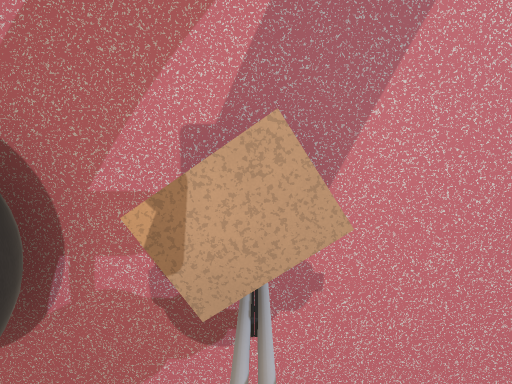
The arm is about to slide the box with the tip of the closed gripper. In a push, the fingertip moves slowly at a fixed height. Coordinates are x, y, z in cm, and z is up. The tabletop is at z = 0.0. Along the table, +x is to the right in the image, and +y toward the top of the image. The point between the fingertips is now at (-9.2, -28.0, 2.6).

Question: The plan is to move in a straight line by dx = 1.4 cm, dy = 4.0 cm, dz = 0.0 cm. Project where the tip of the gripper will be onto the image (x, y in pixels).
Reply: (280, 218)

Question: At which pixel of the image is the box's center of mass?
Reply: (243, 201)

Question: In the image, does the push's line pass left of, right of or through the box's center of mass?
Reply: Right of it

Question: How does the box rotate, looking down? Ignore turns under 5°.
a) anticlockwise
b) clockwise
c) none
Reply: a
